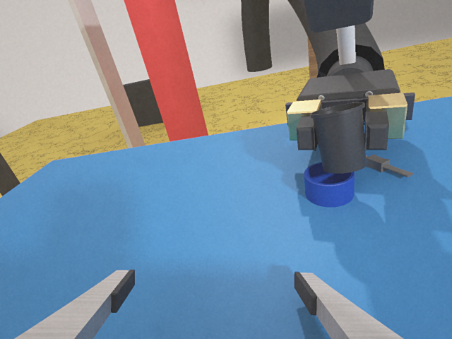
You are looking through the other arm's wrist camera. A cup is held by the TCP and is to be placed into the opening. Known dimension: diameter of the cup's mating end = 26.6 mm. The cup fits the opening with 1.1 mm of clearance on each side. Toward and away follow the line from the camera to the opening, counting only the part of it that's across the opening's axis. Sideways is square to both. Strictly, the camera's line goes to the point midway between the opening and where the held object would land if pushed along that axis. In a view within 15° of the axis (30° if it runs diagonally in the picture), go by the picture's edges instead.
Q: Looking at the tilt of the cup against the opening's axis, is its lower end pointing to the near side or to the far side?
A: near side
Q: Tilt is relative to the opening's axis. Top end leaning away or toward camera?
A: away
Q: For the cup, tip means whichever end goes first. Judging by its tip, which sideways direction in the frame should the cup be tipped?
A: Left
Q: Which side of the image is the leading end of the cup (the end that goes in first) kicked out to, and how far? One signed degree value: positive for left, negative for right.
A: -7.0°
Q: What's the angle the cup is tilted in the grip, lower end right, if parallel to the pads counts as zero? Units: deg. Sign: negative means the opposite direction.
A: 7.8
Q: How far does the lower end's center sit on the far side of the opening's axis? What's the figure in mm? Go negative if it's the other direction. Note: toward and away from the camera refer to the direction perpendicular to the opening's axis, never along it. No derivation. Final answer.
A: -0.4
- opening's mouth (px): [328, 172]
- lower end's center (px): [344, 166]
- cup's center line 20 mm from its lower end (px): [340, 137]
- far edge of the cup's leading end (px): [344, 160]
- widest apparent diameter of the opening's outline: 45 px
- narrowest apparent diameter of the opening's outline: 21 px
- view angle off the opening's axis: 58.6°
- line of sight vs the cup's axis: 71.2°
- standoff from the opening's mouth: 5.0 mm
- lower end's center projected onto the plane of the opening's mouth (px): [344, 172]
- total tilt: 13.4°
